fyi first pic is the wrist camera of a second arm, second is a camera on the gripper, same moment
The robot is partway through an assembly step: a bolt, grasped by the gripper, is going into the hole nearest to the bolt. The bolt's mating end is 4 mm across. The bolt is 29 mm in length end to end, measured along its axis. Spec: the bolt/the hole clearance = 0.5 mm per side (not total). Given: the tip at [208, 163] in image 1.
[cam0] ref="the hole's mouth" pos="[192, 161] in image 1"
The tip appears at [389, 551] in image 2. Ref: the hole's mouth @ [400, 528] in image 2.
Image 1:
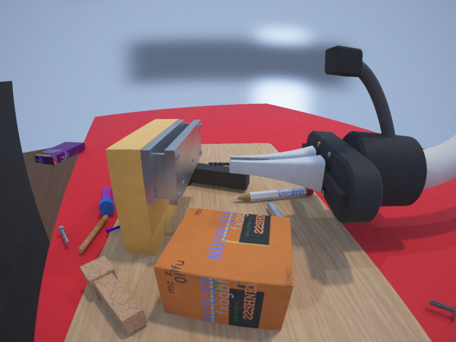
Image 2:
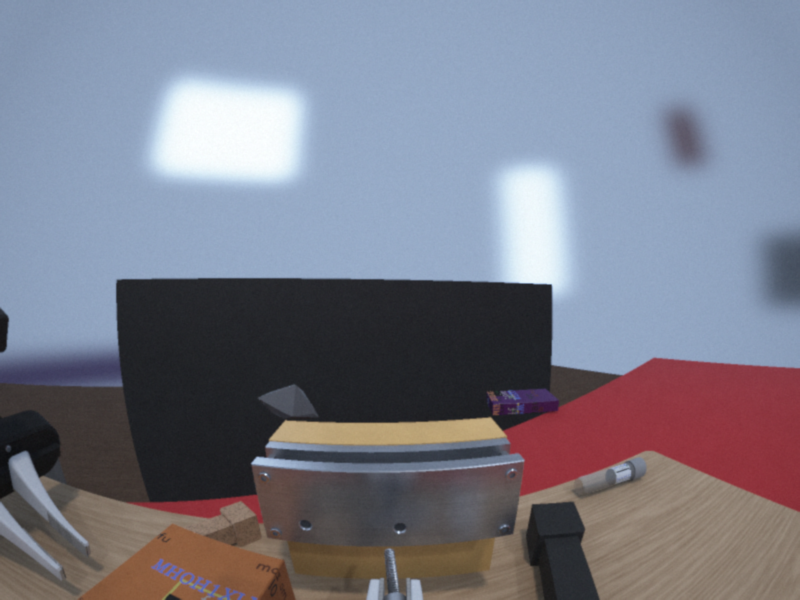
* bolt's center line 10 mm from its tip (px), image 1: [219, 164]
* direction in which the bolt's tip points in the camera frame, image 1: [-1.00, -0.01, -0.02]
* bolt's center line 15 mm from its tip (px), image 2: [392, 578]
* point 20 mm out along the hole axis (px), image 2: [401, 559]
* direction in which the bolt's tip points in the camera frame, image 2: [-0.09, -0.01, 1.00]
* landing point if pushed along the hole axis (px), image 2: [389, 528]
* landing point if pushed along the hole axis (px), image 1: [191, 163]
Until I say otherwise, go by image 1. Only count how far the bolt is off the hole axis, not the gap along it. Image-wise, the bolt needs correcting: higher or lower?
Higher
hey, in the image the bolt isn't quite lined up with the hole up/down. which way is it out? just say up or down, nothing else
down
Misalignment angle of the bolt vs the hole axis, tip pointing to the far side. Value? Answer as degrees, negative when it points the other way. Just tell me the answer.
-3.6
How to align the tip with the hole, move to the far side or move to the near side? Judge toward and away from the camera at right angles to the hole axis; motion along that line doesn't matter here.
far side
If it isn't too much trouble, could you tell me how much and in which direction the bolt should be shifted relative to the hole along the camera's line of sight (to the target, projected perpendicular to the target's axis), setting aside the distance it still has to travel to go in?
4.2 mm away from the camera
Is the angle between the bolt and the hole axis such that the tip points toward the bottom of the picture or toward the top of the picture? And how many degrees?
0.9° down
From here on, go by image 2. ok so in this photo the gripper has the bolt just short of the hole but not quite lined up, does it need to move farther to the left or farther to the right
farther to the right
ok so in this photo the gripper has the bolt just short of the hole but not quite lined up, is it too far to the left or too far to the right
too far to the left
